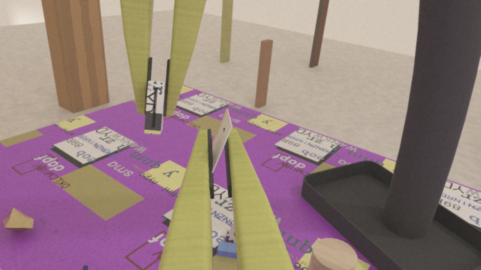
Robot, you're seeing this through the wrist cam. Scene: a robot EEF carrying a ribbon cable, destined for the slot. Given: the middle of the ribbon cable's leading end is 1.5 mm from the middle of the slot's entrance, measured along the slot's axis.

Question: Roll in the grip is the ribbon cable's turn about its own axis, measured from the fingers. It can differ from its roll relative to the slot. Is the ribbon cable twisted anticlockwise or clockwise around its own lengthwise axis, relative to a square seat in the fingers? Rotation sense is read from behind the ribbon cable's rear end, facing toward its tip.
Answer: Clockwise

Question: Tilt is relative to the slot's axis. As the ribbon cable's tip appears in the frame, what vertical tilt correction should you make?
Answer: Tip tilted down

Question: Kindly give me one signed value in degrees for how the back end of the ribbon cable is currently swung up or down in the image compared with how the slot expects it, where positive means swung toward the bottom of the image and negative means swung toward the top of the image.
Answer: +5°

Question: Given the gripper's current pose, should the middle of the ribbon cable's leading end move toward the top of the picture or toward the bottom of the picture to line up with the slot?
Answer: Up

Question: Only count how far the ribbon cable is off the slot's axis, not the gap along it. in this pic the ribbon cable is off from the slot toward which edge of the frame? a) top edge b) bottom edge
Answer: b

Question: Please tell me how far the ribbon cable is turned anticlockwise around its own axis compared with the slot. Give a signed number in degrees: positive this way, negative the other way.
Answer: -16

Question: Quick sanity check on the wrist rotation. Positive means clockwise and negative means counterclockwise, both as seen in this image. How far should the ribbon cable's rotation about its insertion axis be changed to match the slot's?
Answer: -16°
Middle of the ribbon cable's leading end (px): x=220, y=125
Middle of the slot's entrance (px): x=154, y=108
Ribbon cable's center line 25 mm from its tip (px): x=220, y=135
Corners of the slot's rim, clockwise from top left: x=154, y=87, x=157, y=88, x=154, y=127, x=151, y=127
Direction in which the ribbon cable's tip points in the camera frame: [-0.07, -0.20, 0.98]
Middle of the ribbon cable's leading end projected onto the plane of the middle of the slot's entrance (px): x=219, y=125
